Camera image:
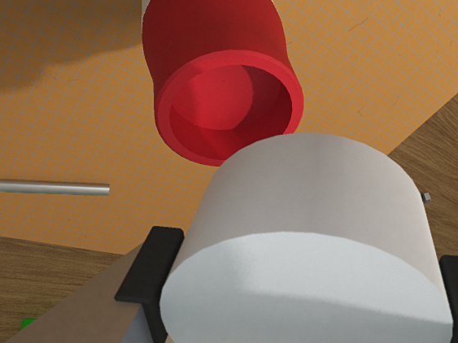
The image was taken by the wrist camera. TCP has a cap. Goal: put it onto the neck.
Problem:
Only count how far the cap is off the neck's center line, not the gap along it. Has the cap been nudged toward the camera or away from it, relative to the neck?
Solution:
Toward it
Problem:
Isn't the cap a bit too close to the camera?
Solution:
Yes
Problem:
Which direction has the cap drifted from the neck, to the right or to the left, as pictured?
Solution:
It has drifted to the right.
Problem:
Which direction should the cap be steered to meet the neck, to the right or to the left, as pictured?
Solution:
It should be steered to the left.
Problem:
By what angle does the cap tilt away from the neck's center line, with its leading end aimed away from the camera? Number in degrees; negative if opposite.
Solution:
14
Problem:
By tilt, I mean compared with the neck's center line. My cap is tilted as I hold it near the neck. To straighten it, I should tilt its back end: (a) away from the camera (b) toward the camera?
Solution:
a
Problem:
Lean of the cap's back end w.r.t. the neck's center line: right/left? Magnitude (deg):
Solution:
Left, 18°
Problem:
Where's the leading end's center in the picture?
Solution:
(311, 224)
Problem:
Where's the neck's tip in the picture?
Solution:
(233, 117)
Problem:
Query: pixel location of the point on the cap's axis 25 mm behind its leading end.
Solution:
(303, 322)
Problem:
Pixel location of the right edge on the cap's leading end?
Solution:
(424, 216)
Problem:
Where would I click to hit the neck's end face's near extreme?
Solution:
(213, 57)
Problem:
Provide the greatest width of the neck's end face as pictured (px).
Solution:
145 px
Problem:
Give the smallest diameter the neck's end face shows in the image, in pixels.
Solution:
110 px
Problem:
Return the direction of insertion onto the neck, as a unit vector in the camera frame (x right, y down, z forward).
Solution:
[-0.26, -0.70, 0.67]
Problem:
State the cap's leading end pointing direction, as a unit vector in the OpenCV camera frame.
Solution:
[0.08, -0.57, 0.82]
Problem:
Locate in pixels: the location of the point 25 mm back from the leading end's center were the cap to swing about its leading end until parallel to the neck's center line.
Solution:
(348, 330)
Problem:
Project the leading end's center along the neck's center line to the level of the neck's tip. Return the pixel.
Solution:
(270, 104)
